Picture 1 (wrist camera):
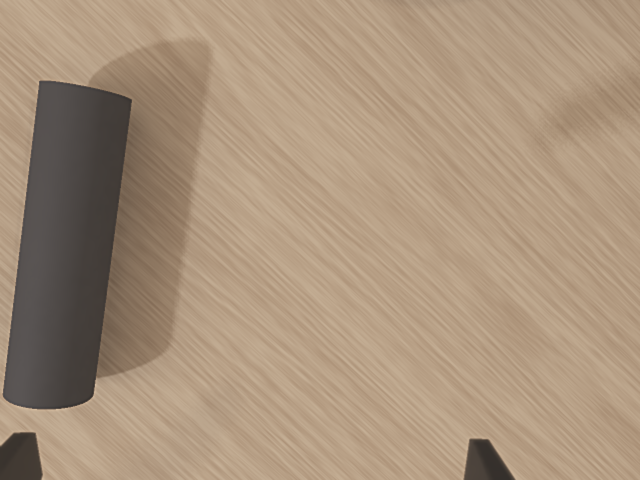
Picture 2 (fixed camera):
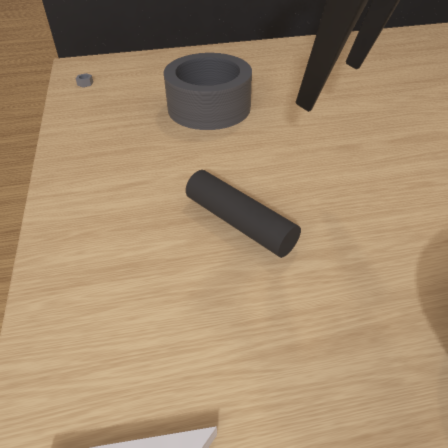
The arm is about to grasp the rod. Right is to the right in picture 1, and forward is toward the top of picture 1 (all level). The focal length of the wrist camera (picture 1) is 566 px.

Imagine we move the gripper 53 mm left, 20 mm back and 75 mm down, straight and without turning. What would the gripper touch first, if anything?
Nothing
